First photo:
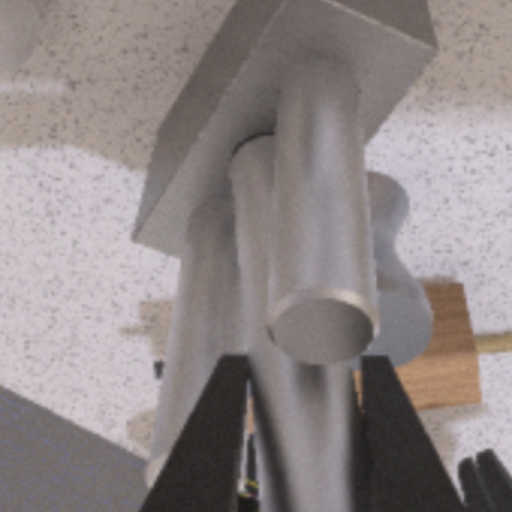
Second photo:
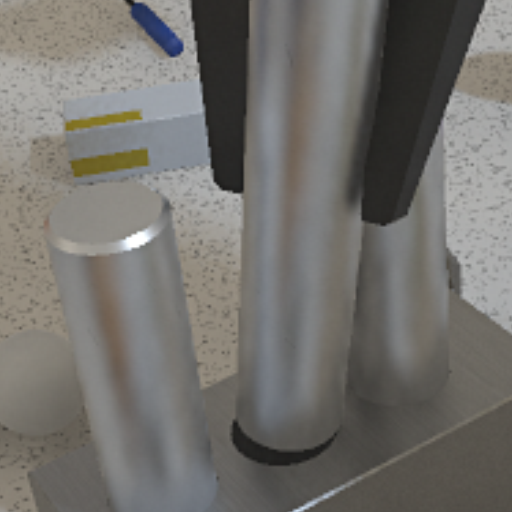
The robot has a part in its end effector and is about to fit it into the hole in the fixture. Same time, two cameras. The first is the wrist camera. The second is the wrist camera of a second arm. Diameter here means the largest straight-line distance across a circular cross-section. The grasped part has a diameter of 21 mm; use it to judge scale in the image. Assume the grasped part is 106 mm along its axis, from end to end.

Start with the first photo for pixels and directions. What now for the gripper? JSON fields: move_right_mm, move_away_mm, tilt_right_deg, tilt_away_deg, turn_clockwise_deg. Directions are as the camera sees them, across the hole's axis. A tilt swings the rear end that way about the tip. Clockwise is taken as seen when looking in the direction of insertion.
{"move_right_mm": 0.1, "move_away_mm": 2.0, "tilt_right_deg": -9, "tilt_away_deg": 0, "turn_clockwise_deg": 0}
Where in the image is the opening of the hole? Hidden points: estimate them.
[269, 162]
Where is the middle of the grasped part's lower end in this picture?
[268, 161]
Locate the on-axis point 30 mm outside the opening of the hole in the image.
[263, 260]
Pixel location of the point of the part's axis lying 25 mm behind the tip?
[281, 241]
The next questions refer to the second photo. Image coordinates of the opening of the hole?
[284, 428]
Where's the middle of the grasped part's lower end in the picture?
[288, 415]
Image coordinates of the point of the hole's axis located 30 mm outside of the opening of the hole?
[269, 308]
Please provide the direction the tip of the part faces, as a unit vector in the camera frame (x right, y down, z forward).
[-0.03, 0.73, 0.68]
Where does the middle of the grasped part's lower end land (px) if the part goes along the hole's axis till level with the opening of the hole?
[289, 421]
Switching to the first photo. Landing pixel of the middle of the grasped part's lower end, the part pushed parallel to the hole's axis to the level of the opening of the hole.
[269, 156]
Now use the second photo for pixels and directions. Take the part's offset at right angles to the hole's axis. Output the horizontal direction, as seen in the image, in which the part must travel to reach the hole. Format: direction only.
left
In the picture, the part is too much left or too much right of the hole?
Too much right
